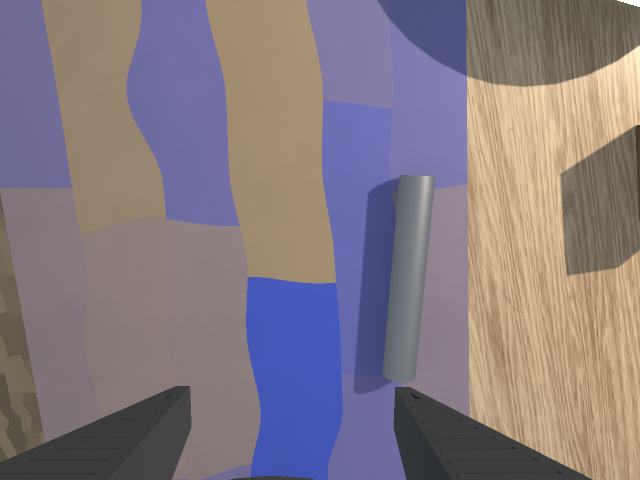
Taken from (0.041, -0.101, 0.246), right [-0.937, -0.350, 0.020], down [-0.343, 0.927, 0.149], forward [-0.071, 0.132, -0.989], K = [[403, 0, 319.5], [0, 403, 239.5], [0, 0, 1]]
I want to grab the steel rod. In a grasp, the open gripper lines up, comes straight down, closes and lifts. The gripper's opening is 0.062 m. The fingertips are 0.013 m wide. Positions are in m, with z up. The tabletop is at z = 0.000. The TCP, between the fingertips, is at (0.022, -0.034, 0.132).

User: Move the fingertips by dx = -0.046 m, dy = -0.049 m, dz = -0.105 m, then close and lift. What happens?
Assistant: The fingers miss it, and close on air.

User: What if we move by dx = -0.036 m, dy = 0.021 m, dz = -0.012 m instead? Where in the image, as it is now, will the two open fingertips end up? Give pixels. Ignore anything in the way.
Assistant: (281, 473) and (459, 473)
